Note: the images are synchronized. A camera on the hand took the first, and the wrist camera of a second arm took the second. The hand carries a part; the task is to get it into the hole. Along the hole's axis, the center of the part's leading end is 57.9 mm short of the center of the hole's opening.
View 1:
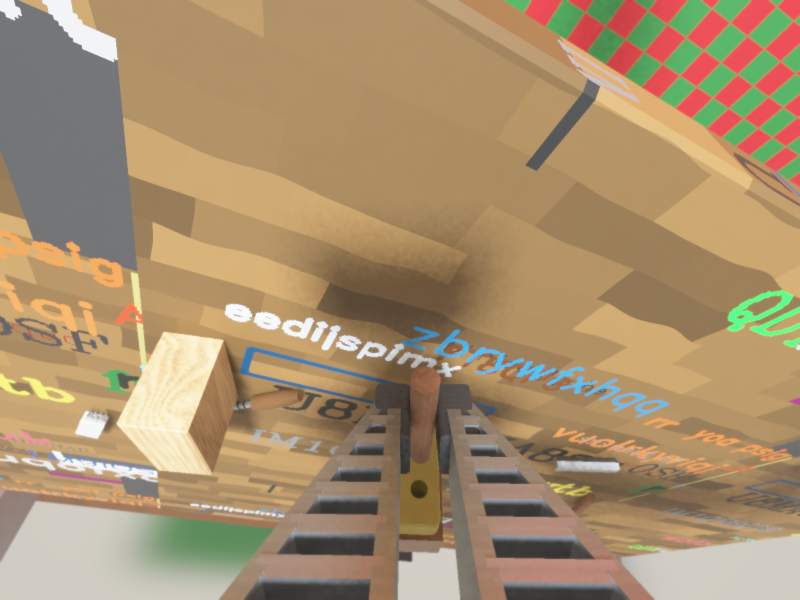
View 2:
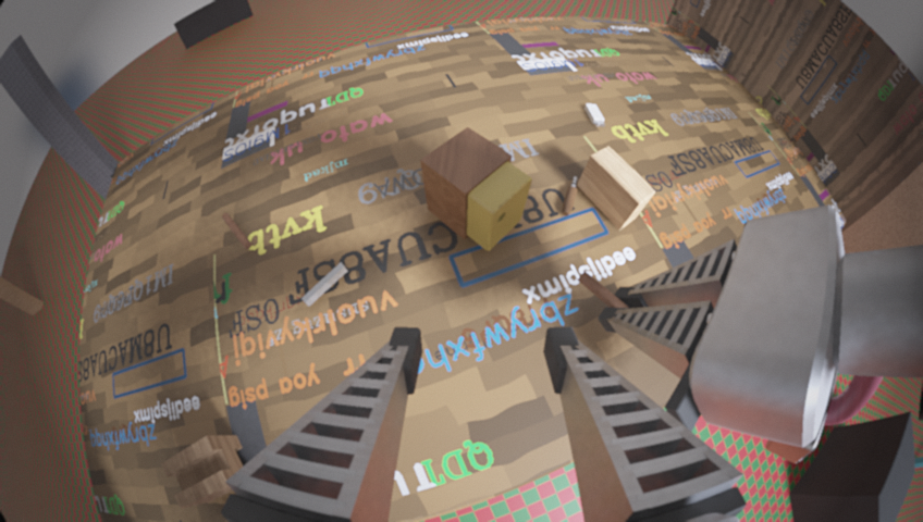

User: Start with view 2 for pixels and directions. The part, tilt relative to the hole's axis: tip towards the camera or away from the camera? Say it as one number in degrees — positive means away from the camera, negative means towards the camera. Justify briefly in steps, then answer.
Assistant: If it were straight, the part would be seen about 90° from end-on
It's seen about 90° from end-on
Its tail end leans 90 - 90 = 0°
Answer: 0

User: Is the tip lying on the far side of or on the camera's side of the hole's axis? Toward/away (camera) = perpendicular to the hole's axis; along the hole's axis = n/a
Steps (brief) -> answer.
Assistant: View 2: tip at (580, 275), hole at (501, 217)
View 1: tip at (420, 453), hole at (419, 489)
Let g be the gap along the axis, d the offset away from view 2's camera, and s the offset downward in view 2
s ≈ -2.5 mm
In view 2 it looks 54.7 mm out along the axis: 0.96 g + 0.28 d = 54.7
In view 1 it looks 10.6 mm out along the axis: 0.24 g + 0.8 d + 0.55 s = 10.6
Solving: g = 57.7 mm, d = -2.3 mm
Answer: Camera's side

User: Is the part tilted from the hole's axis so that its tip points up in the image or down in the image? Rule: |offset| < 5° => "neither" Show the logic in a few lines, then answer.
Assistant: Tip at (580, 275)
20 mm back along its center line: (607, 297)
If it were straight, that would be at (607, 297)
The difference has a component of 0.0 px down in the image
At about 1.79 px/mm, that's 0.0 / 1.79 = 0.0 mm
Its tail end leans asin(0.0 / 20) = 0° that way
Answer: neither
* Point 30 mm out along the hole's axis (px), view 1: (420, 468)
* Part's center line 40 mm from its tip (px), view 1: (424, 398)
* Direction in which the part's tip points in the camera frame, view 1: [0.02, 0.64, 0.77]
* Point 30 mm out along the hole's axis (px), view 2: (540, 248)
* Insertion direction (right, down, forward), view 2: [-0.73, -0.62, 0.29]
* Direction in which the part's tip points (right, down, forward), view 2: [-0.73, -0.62, 0.29]
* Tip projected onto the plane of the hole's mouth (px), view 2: (503, 213)
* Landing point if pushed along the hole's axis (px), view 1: (416, 497)
